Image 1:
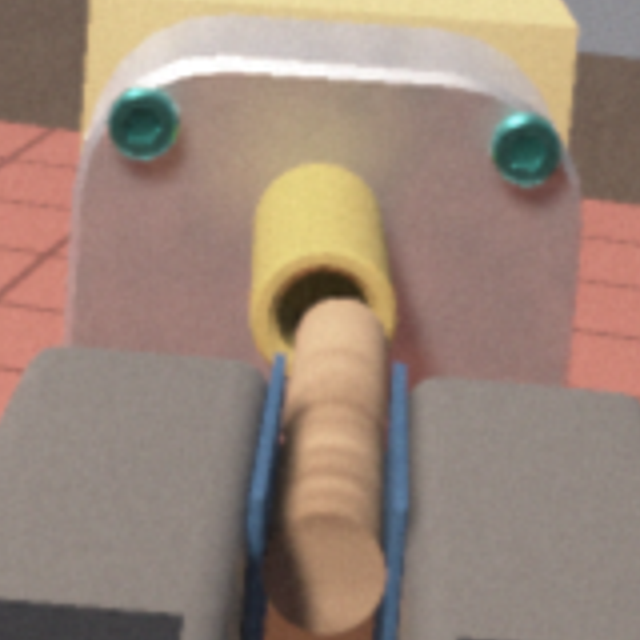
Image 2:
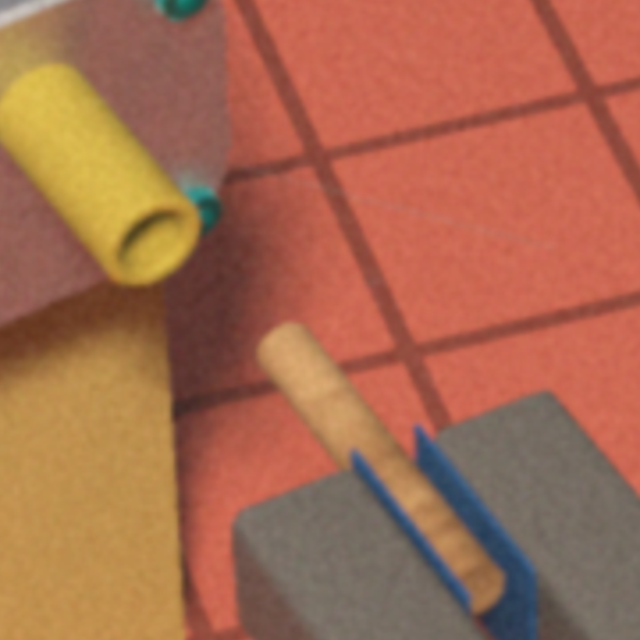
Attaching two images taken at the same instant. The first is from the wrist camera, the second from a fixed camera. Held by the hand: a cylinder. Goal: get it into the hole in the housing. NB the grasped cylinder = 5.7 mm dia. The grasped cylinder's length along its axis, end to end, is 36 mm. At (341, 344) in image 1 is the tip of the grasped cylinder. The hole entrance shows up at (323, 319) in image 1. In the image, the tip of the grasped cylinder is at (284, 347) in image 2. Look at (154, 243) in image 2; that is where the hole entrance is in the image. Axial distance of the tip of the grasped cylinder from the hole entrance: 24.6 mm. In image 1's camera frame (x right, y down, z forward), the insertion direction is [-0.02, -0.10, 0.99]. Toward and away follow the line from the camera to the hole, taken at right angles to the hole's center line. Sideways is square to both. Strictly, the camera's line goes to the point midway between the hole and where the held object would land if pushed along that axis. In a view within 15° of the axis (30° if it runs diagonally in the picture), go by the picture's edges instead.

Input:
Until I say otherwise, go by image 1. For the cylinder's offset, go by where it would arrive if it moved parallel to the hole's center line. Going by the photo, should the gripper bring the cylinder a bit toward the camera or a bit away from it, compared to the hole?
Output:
A bit away from the camera, 6.7 mm.

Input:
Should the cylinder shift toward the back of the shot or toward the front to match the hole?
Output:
Toward the back

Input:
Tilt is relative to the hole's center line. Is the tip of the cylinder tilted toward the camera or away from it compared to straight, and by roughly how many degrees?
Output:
Away from the camera, 2.7°

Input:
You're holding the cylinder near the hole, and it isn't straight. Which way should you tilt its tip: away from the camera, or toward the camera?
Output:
toward

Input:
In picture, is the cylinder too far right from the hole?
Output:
Yes

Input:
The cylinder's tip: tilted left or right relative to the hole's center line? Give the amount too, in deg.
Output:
2.7° right

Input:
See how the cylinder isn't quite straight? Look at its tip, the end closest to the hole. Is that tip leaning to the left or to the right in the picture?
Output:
Right
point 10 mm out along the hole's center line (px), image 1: (326, 367)
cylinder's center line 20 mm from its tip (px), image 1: (332, 456)
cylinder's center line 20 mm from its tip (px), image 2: (388, 480)
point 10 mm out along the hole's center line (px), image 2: (206, 305)
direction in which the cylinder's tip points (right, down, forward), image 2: [-0.42, -0.54, 0.73]
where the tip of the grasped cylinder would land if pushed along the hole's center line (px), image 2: (152, 192)
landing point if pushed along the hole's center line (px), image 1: (332, 229)

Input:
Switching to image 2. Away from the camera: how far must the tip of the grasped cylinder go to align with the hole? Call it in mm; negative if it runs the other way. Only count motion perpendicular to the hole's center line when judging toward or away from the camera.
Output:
6.0

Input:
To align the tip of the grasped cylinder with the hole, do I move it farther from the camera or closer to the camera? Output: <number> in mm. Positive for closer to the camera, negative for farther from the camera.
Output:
-6.0

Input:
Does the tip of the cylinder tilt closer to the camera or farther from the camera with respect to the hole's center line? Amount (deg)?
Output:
3.4° farther

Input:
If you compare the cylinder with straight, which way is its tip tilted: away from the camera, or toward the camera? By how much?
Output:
Away from the camera, 3.4 degrees
